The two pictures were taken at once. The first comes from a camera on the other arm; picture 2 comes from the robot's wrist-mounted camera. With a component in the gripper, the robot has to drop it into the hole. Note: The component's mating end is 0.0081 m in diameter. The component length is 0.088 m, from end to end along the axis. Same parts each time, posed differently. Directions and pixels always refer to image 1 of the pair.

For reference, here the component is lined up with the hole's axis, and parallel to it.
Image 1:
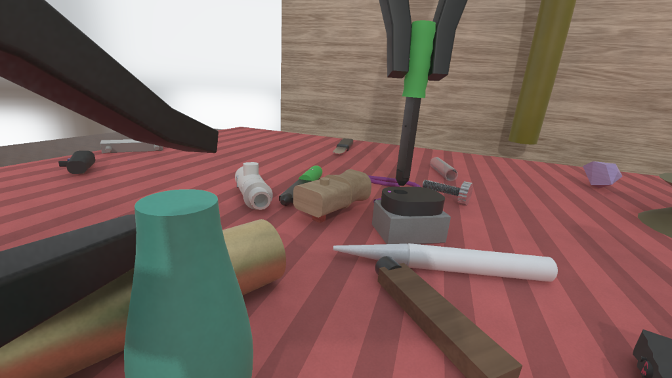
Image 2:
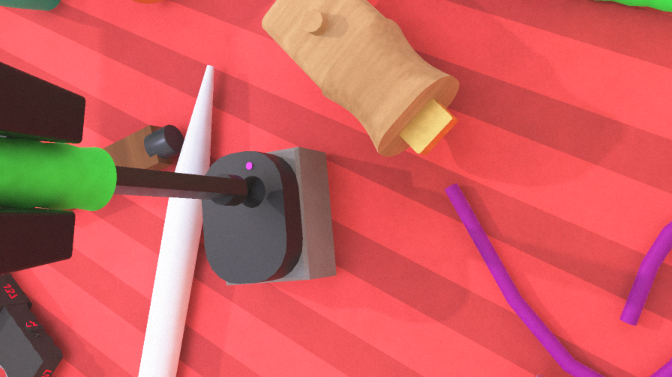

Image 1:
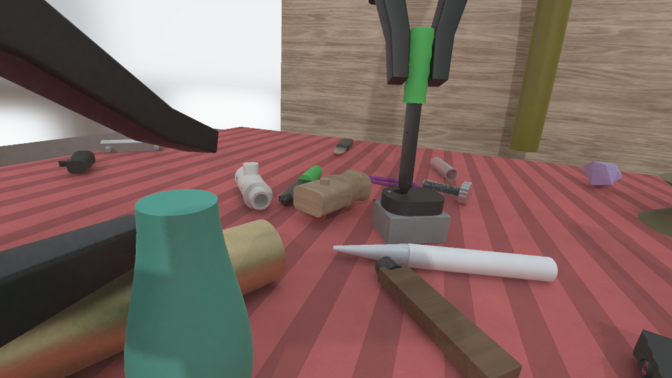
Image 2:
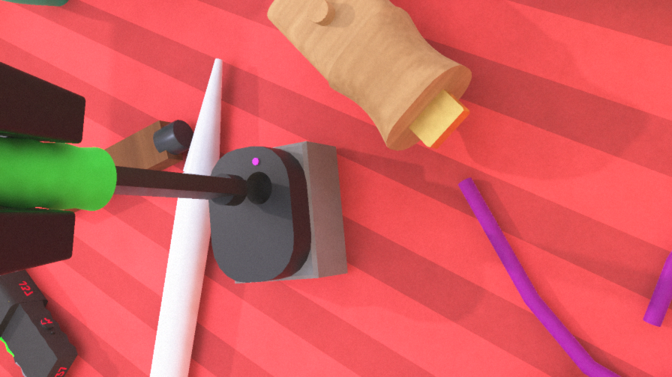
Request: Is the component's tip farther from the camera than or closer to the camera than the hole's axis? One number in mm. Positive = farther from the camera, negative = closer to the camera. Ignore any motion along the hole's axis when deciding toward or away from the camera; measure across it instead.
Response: -3.7
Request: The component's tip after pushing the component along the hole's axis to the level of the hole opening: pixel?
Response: x=403, y=194
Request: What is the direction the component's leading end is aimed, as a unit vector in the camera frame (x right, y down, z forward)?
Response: [-0.05, 0.96, 0.28]

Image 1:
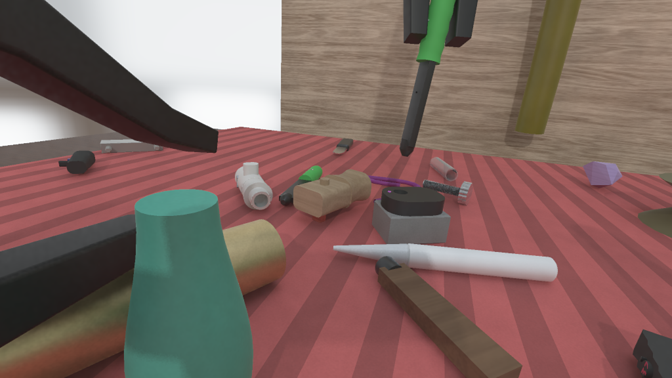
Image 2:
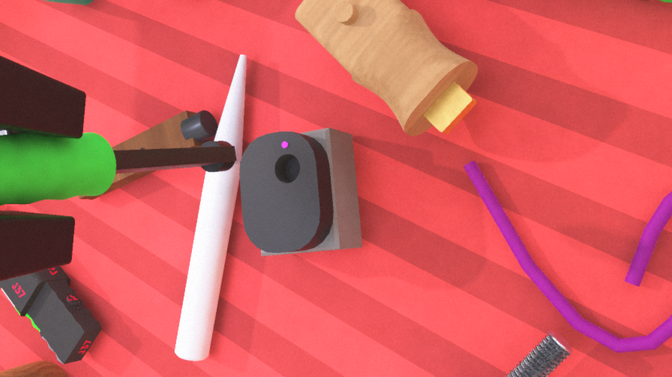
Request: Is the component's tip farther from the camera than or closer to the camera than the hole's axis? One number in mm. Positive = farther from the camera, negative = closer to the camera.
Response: -4.4
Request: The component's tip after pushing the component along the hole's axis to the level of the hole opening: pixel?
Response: x=399, y=194
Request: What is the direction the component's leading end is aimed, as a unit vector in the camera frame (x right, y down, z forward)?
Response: [-0.19, 0.95, 0.24]

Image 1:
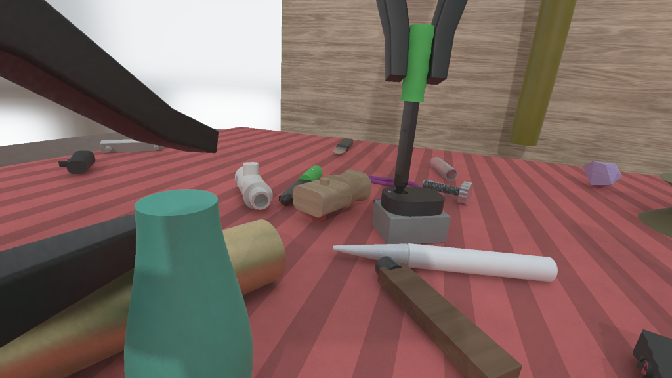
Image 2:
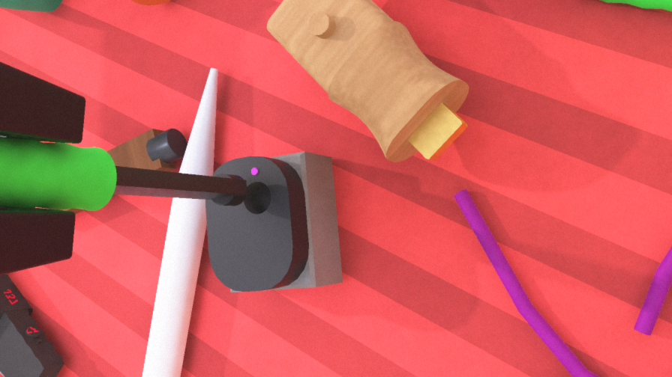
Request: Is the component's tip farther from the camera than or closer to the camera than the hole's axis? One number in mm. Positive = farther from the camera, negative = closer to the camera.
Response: -3.5
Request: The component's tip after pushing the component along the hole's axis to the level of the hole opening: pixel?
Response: x=399, y=193
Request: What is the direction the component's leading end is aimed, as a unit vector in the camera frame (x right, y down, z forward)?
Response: [-0.06, 0.95, 0.32]

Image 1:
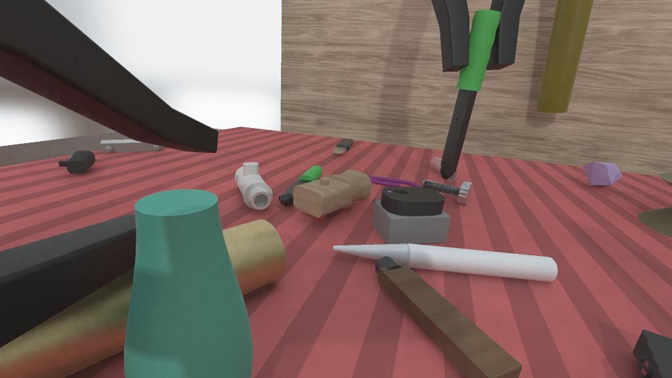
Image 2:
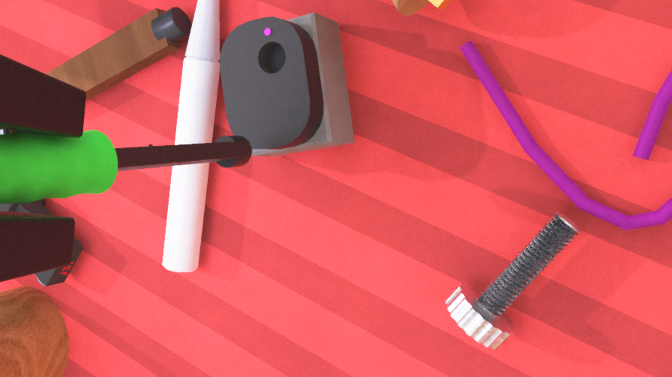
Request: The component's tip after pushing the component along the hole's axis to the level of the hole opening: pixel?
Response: x=442, y=194
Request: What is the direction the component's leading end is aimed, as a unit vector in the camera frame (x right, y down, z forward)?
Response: [-0.11, 0.92, 0.37]

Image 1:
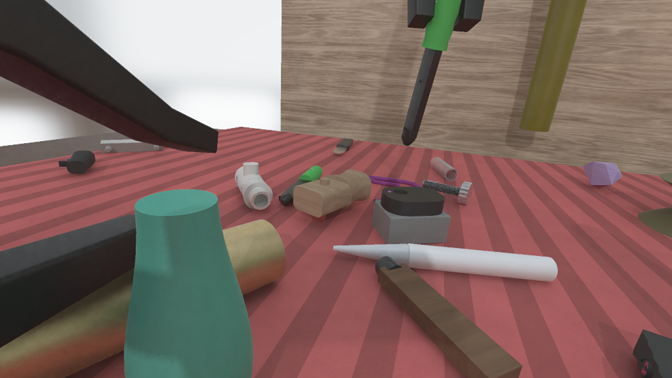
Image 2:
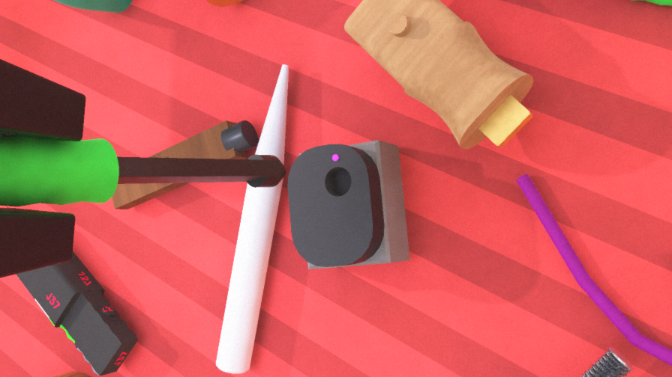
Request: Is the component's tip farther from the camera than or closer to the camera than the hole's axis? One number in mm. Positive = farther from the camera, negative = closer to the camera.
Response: -2.0
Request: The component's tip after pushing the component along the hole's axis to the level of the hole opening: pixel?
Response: x=399, y=192
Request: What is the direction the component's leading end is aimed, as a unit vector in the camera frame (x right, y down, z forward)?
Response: [-0.15, 0.85, 0.50]
